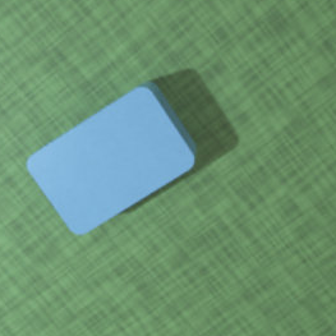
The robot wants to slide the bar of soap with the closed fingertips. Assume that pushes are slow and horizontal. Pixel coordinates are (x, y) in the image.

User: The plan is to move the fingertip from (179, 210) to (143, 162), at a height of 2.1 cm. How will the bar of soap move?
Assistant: It slides, and turns counterclockwise by about 15° (seen from above).
